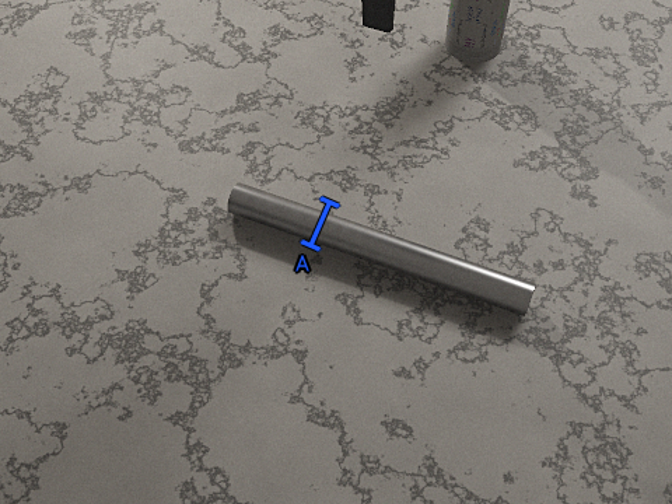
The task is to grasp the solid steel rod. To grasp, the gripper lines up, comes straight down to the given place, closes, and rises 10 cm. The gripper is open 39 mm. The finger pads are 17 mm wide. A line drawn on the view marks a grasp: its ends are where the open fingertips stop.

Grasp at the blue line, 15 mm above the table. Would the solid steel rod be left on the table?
Yes.
